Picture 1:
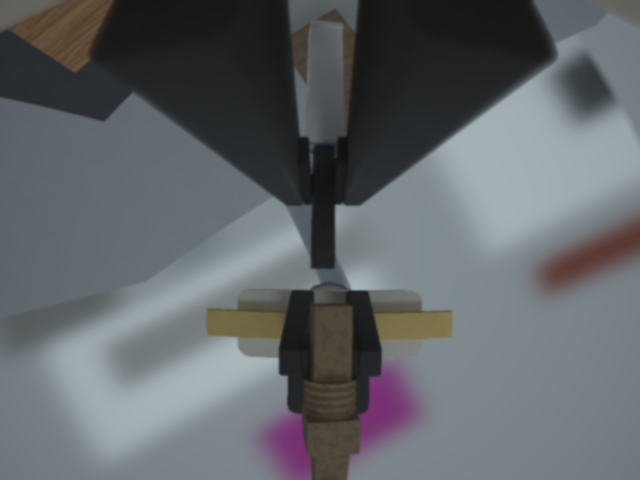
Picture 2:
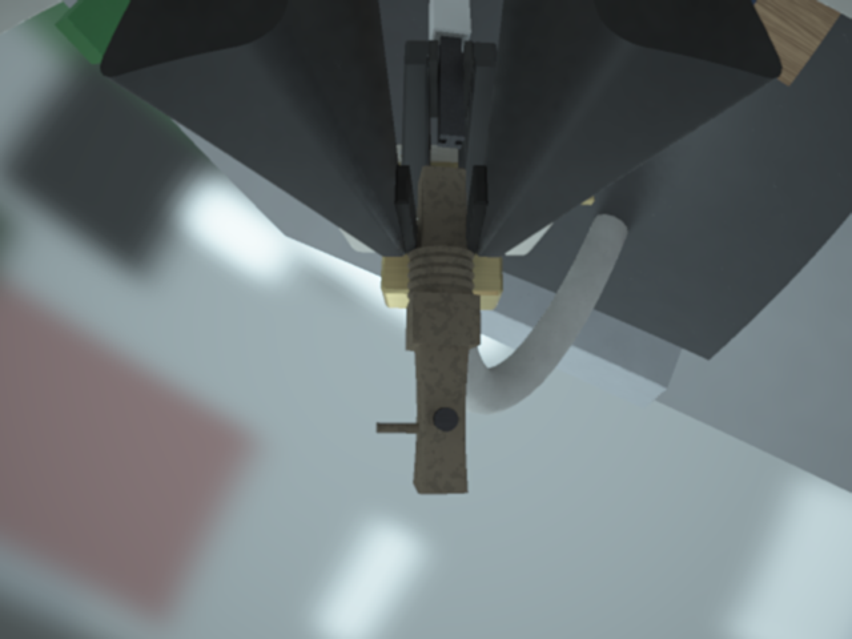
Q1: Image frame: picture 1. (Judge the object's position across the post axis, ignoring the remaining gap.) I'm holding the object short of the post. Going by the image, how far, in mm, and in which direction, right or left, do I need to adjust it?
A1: 2 mm, left
